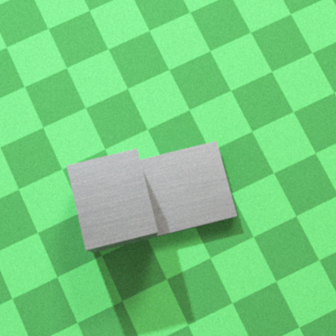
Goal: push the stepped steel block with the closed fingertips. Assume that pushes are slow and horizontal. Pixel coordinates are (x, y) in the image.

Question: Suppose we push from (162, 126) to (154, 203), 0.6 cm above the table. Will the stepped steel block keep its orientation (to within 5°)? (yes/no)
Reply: no
